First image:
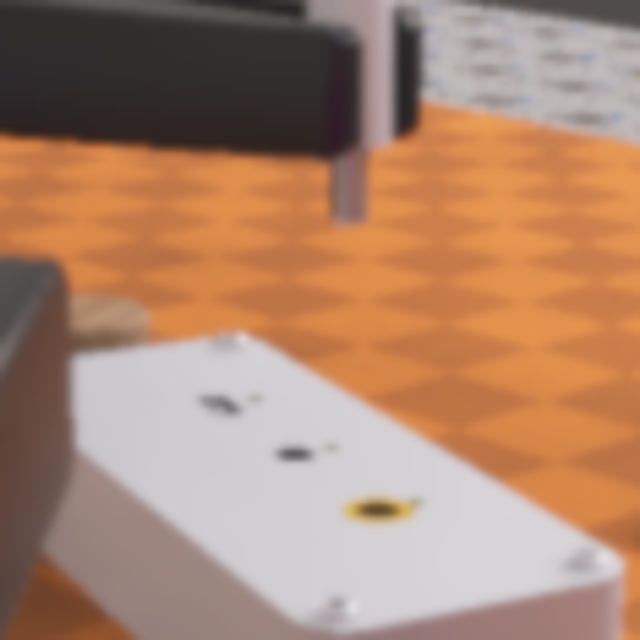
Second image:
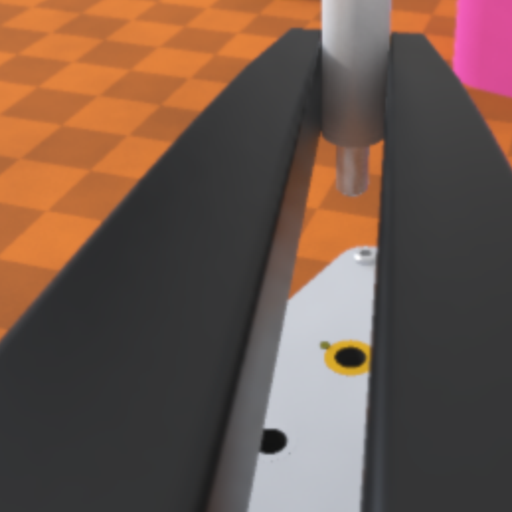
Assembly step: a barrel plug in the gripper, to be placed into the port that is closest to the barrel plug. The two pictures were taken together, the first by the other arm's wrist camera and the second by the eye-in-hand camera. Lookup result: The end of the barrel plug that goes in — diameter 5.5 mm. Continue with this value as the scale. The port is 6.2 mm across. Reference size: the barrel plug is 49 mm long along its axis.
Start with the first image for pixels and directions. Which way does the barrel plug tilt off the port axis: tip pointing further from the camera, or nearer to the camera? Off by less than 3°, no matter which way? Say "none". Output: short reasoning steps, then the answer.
If it were straight, the barrel plug would be seen about 76° from end-on
It's seen about 76° from end-on
Its back end leans 76 - 76 = 0°
Final answer: none
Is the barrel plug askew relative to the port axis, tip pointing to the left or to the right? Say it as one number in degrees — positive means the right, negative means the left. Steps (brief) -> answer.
Tip at (349, 222)
20 mm back along its center line: (350, 74)
If it were straight, that would be at (350, 74)
The difference has a component of 0.2 px to the left
At about 7.69 px/mm, that's 0.2 / 7.69 = 0.0 mm
Its back end leans asin(0.0 / 20) = 0° that way
Final answer: 0
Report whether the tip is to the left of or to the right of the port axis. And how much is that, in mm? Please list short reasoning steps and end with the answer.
Tip at (349, 222), port at (378, 510)
Gap along the axis ≈ 39.9 mm
Pushed straight in, it lands at (346, 501)
Its miss has a component of 31.5 px to the left
Scale that way ≈ 7.28 px/mm
Offset = 31.5 / 7.28 = 4.3 mm
Final answer: 4.3 mm left
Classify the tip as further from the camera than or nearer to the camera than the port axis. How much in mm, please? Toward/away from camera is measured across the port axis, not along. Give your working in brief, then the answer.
The first image: tip at (349, 222), port at (378, 510)
The second image: tip at (351, 190), port at (350, 357)
Let g be the gap along the axis, d the offset away from the first image's camera, and s the offset to the right in the first image
s ≈ -4.3 mm
In the first image it looks 38.4 mm out along the axis: 0.93 g + 0.36 d = 38.4
In the second image it looks -0.5 mm across the axis (right is positive): -0.86 d - 0.51 s = -0.5
Solving: g = 40.1 mm, d = 3.1 mm
Final answer: 3.1 mm further
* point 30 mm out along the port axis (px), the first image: (380, 300)
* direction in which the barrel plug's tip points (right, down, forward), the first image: [-0.02, 0.95, 0.31]
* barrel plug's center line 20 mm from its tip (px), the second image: (354, 82)
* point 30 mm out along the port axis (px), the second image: (354, 223)
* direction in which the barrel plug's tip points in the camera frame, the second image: [-0.02, 0.91, 0.41]
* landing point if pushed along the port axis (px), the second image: (347, 376)
